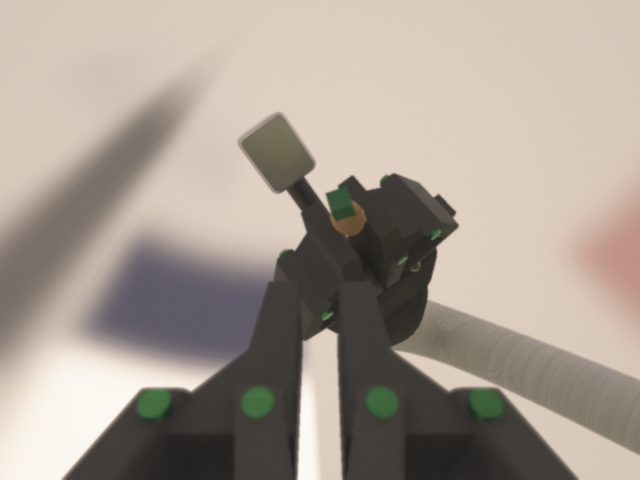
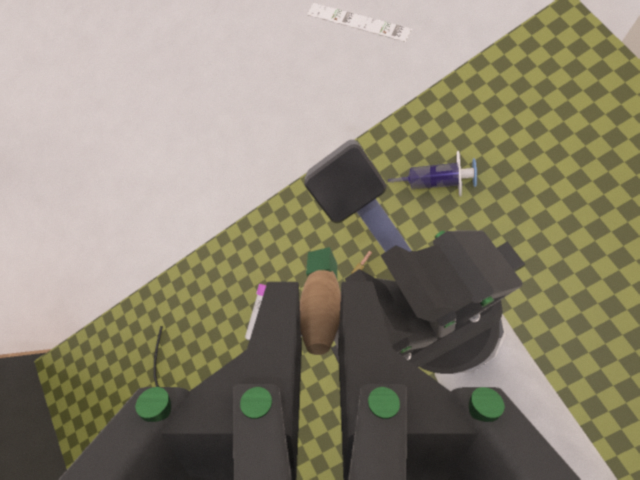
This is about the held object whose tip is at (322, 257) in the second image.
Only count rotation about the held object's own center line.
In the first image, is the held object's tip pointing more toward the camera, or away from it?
toward
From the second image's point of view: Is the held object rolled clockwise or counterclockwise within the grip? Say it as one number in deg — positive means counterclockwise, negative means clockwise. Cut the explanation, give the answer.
20.1
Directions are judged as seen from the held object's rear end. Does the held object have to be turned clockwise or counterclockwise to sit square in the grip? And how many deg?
20.1° clockwise
